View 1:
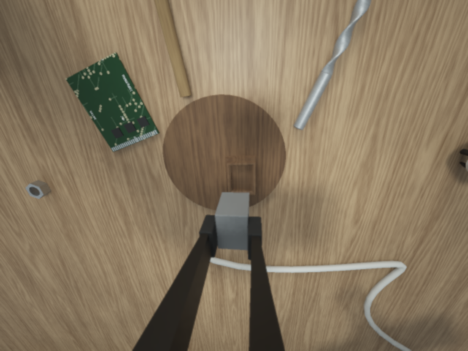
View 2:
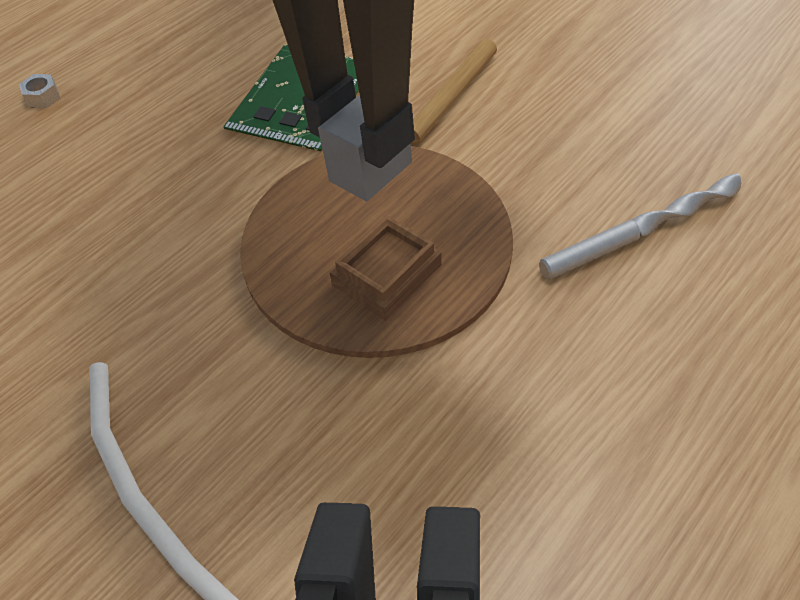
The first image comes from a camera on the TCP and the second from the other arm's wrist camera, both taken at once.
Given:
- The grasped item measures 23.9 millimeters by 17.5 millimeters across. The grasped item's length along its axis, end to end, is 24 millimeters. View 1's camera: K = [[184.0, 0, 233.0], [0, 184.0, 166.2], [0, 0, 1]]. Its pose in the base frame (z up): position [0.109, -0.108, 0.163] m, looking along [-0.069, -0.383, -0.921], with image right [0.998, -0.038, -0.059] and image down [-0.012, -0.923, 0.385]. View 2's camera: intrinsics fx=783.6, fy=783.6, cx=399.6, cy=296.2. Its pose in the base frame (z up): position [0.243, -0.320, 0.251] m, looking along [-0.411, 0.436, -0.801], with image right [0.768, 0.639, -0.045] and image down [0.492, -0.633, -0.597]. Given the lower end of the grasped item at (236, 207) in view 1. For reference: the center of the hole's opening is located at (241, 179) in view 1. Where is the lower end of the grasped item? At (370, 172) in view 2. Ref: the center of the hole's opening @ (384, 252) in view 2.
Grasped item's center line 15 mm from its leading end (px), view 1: (233, 222)
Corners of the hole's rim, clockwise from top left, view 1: (230, 166), (252, 166), (252, 191), (231, 191)
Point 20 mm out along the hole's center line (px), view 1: (241, 191)
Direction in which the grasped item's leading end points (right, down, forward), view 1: [0.11, -0.38, 0.92]
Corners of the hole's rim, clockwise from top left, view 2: (346, 260), (387, 222), (423, 244), (382, 283)
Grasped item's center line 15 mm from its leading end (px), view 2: (365, 138)
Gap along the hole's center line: 41.4 mm
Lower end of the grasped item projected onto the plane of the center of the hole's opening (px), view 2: (378, 249)
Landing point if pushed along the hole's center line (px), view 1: (238, 179)

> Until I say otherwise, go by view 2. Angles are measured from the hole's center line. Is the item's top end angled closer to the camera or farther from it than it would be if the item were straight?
It's angled farther from the camera.

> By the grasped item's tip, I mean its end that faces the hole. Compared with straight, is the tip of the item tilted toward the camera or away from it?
The tip is tilted 2.0° toward the camera.

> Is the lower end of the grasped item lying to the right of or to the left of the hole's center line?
Left

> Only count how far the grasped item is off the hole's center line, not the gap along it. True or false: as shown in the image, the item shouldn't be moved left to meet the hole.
True

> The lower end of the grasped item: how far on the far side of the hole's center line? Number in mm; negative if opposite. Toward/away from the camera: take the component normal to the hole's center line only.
+1.7

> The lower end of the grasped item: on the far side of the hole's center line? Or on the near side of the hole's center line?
Far side
